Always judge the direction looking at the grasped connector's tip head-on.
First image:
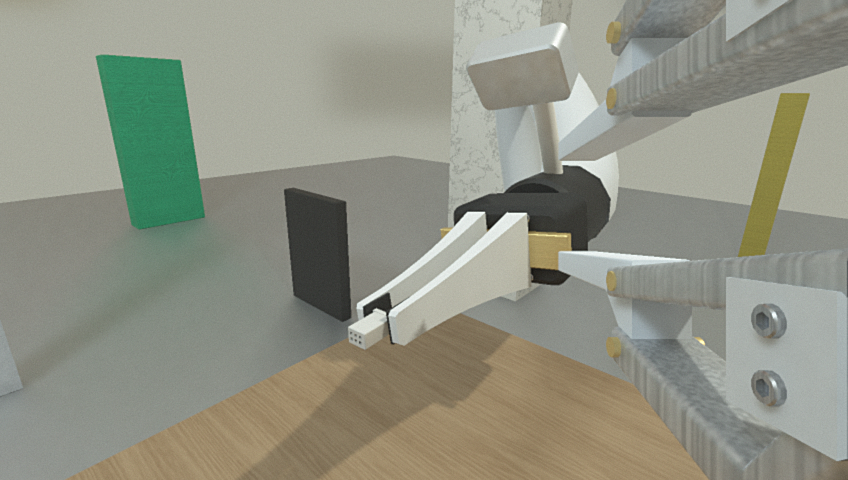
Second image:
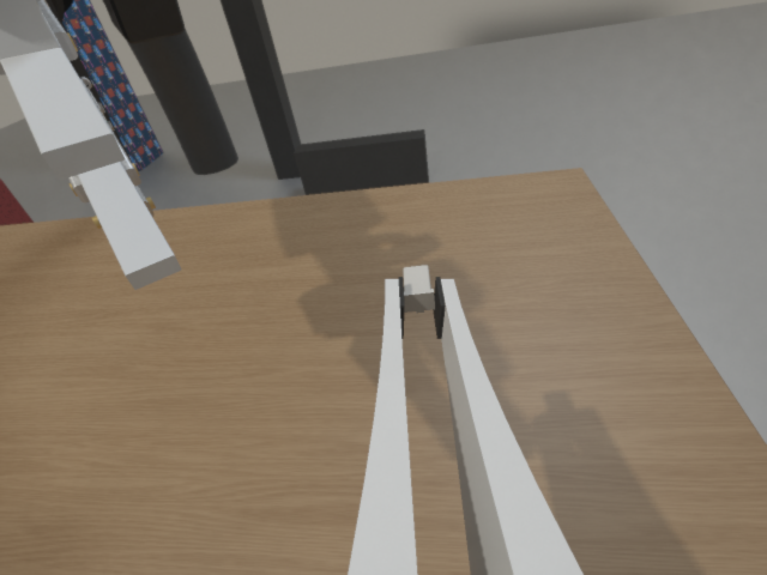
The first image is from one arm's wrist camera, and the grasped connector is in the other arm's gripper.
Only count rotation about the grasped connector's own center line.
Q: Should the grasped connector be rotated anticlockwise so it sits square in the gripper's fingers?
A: yes
